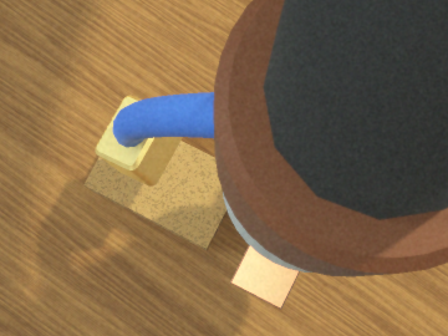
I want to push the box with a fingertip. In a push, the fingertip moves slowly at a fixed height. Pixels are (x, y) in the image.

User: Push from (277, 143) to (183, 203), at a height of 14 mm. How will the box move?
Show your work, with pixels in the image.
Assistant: In the image, it goes mostly left.
The center of mass is at (166, 182).
The push's line passes below the center of mass.
Pushing left, below the center of mass, turns it clockwise.
Answer: It slides, and turns clockwise by about 35° (seen from above).
